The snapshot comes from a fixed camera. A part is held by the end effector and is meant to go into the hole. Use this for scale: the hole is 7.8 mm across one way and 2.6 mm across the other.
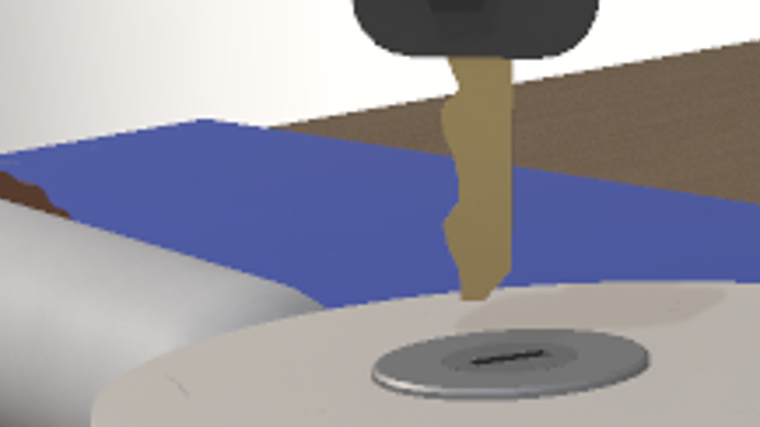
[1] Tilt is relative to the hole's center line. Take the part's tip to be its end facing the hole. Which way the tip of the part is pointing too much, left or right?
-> It points too much to the left.
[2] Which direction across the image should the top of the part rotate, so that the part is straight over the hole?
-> Left
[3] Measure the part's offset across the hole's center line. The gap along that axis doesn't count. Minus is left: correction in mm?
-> 3.2 mm
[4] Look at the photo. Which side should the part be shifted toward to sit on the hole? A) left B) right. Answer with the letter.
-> B
